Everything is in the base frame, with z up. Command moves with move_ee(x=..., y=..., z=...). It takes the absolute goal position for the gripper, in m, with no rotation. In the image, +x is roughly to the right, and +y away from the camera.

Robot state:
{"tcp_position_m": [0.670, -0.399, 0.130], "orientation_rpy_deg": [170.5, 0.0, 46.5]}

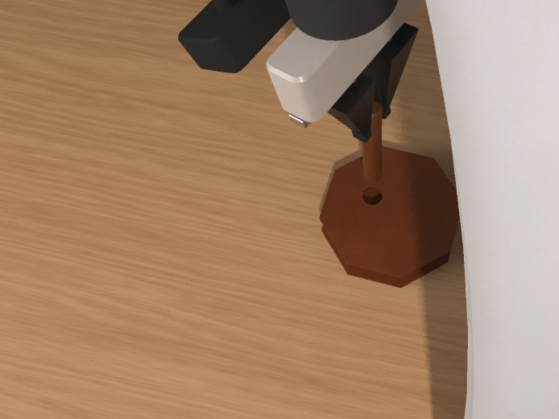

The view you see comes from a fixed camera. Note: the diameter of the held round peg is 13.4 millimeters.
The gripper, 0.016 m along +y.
move_ee(x=0.670, y=-0.383, z=0.130)

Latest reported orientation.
[170.5, 0.0, 46.5]

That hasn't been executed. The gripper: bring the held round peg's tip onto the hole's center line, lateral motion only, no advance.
move_ee(x=0.670, y=-0.399, z=0.130)
